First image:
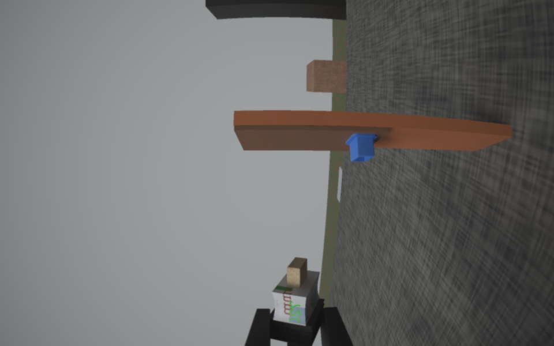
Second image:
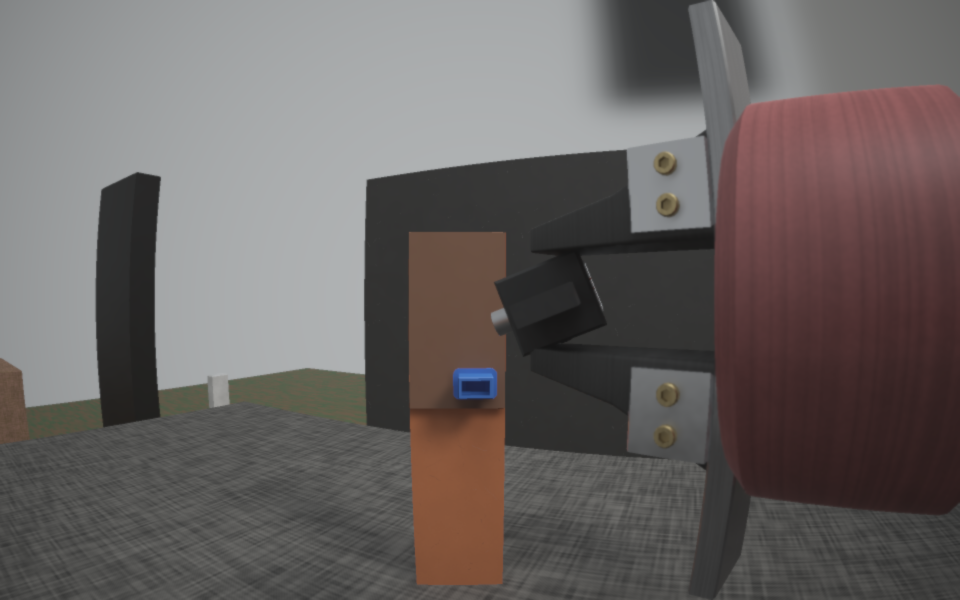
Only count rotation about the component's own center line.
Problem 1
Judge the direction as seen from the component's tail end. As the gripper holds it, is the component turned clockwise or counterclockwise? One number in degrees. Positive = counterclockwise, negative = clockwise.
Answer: 21
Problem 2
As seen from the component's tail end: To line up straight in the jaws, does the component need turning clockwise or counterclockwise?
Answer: Clockwise
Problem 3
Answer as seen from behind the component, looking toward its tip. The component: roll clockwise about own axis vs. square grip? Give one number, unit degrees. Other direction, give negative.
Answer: -21
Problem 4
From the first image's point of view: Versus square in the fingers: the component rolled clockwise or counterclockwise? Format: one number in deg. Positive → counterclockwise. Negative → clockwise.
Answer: -21
